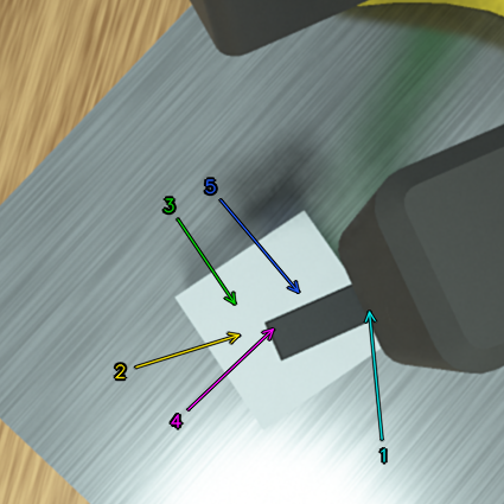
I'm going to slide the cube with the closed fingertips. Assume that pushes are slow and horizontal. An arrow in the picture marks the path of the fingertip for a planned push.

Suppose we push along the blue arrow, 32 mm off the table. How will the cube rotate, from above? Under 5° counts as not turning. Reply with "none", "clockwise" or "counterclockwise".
clockwise
